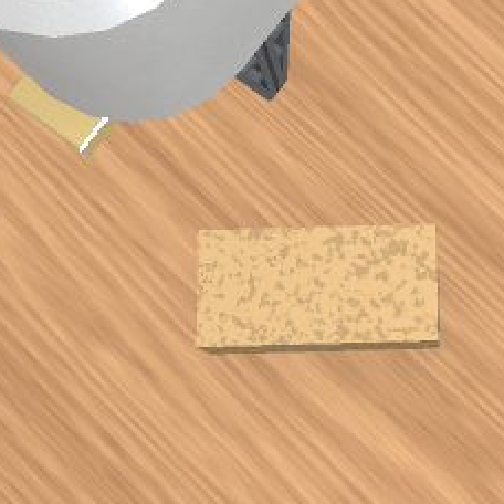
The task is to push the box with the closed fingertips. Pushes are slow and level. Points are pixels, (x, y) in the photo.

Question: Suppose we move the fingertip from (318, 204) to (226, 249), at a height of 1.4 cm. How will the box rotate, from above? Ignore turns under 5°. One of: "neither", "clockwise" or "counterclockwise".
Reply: counterclockwise
